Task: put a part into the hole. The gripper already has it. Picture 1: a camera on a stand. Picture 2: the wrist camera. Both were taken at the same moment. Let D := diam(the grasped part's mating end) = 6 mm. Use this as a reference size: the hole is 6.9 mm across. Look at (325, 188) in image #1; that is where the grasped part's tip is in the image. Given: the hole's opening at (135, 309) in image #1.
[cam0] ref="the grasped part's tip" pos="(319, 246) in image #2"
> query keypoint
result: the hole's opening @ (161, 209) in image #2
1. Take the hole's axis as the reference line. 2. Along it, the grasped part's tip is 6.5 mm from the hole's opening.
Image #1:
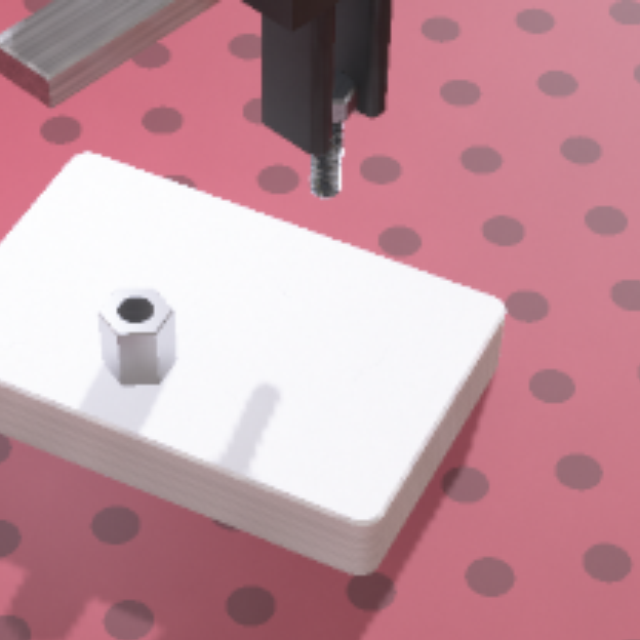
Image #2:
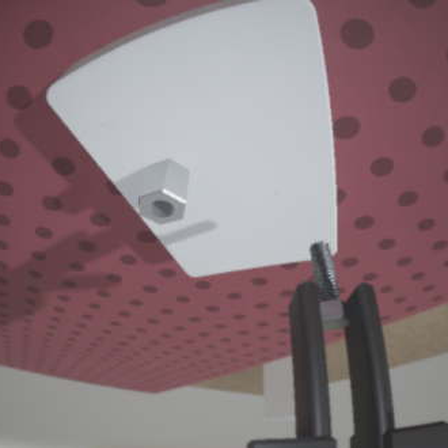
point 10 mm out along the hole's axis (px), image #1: (132, 269)
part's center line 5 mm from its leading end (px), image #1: (326, 167)
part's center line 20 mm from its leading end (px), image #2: (330, 312)
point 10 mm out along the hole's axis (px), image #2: (156, 238)
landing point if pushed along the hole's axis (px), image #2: (316, 228)
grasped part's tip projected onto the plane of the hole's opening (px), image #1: (324, 215)

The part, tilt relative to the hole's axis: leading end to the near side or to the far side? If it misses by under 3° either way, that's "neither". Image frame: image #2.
neither

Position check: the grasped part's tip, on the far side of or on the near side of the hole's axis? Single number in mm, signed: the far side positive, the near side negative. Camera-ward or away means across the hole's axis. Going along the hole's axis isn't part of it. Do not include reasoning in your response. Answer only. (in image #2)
10.3

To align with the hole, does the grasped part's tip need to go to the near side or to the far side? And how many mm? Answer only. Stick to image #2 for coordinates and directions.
near side, 10.3 mm
